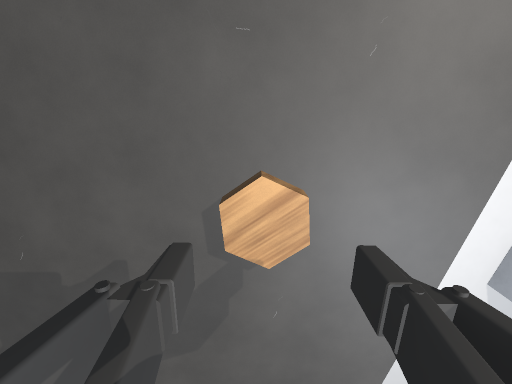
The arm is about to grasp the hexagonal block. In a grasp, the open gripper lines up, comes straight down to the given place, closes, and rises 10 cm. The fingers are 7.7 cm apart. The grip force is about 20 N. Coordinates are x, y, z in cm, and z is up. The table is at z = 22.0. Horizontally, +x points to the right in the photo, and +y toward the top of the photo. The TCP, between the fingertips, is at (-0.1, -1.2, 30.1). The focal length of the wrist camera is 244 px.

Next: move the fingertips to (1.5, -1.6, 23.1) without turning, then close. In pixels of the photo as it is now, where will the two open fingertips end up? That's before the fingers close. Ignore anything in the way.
(237, 217) and (338, 219)

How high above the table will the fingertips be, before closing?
1.1 cm

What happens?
A finger hits the hexagonal block on the way in.

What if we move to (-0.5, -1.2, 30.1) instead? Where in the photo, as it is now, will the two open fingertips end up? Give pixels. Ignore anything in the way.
(186, 266) and (344, 268)

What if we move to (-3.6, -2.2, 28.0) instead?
(142, 259) and (275, 261)

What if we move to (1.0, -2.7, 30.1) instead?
(217, 291) and (371, 293)

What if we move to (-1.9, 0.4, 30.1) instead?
(152, 236) and (317, 238)

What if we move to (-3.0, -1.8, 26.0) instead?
(165, 237) and (283, 239)

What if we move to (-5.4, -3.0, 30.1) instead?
(90, 296) and (243, 298)

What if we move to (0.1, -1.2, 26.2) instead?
(211, 230) and (331, 231)
